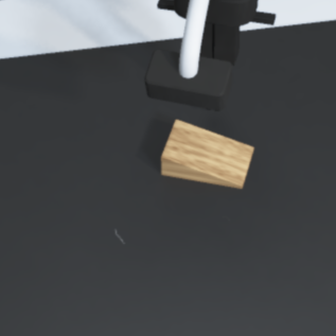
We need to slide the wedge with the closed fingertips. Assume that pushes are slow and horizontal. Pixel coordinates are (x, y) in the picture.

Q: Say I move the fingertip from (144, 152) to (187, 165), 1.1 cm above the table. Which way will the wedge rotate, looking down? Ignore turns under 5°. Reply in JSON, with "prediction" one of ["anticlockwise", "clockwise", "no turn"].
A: {"prediction": "anticlockwise"}

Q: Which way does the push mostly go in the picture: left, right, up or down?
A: right
